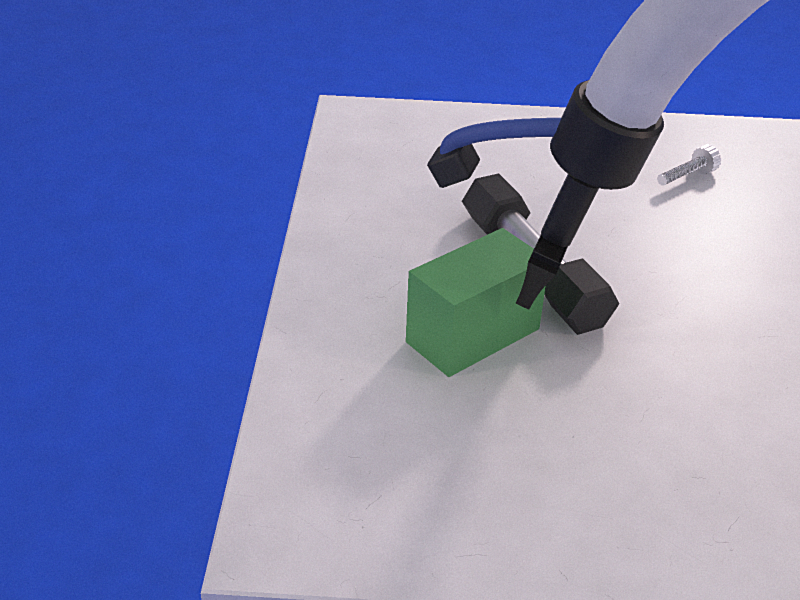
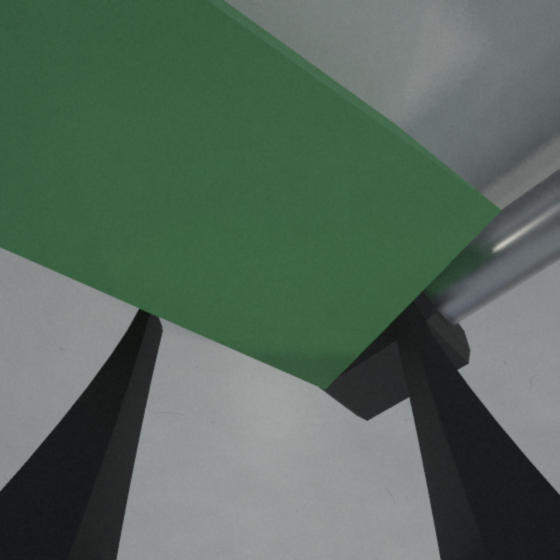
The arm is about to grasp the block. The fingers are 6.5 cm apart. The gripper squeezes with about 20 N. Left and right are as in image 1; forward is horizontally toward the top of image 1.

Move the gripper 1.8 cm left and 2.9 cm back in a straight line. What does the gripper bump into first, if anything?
The block
